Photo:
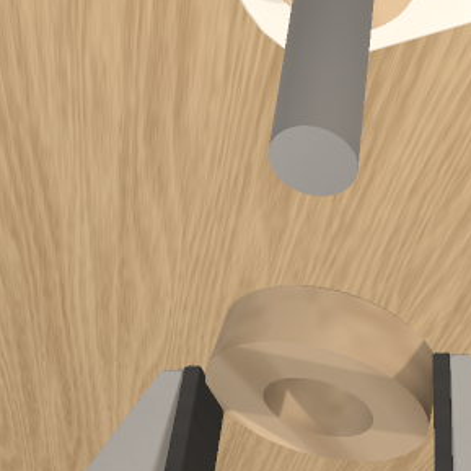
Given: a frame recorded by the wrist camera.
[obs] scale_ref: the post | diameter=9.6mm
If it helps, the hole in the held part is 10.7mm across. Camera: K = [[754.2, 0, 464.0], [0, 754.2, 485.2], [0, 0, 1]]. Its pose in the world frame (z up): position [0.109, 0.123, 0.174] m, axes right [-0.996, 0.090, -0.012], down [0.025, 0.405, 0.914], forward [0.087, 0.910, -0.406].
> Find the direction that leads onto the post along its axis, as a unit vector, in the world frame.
[0.00, 0.00, -1.00]
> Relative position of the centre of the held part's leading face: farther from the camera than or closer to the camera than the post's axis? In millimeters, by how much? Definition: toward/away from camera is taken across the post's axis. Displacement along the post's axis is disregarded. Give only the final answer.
1.9 mm farther
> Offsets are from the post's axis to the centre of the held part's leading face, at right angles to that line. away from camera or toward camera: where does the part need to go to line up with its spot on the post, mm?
toward camera, 1.9 mm
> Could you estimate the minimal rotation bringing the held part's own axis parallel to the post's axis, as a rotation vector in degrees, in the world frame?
[-2, -8, 0]
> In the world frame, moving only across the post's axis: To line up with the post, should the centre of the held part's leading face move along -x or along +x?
+x
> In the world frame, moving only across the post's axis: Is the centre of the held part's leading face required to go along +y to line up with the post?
no
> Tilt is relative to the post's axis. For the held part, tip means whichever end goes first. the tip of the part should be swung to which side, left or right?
left
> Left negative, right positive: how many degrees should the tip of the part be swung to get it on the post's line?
-8°
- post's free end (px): x=313, y=162
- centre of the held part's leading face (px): x=333, y=355
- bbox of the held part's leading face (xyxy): [224, 282, 439, 411]
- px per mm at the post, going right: 9.5
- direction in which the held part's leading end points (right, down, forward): [0.15, -0.90, 0.41]
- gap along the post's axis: 22.8 mm
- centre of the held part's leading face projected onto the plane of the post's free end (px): x=350, y=183
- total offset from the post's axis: 4.6 mm
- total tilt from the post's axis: 8°
